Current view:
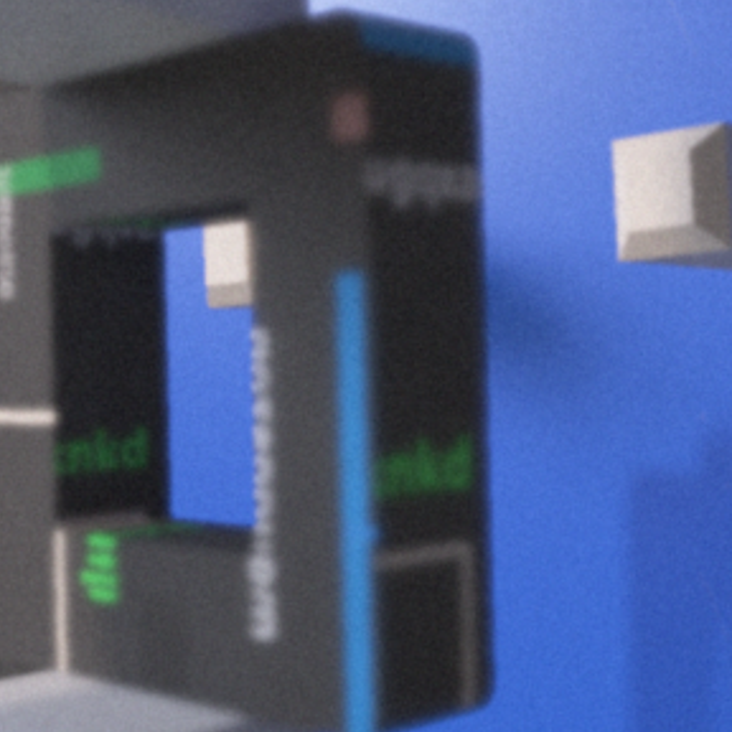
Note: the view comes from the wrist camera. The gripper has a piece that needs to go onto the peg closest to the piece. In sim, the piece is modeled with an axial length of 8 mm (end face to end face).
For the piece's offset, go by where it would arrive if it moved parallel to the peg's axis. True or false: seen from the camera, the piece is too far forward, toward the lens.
False
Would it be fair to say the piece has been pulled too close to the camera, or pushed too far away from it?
pushed
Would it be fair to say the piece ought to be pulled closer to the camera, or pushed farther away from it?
pulled
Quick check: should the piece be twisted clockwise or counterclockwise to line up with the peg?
counterclockwise
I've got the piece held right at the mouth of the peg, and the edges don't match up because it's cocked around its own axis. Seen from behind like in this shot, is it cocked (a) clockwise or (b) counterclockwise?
a
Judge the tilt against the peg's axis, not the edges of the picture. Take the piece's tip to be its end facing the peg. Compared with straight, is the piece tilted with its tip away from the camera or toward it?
It's tilted with its tip toward the camera.
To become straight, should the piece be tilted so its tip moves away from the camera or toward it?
It should be tilted so its tip moves away from the camera.
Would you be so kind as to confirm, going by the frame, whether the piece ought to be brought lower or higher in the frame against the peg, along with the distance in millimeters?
Higher, 13.3 mm
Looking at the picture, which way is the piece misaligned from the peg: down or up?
Down
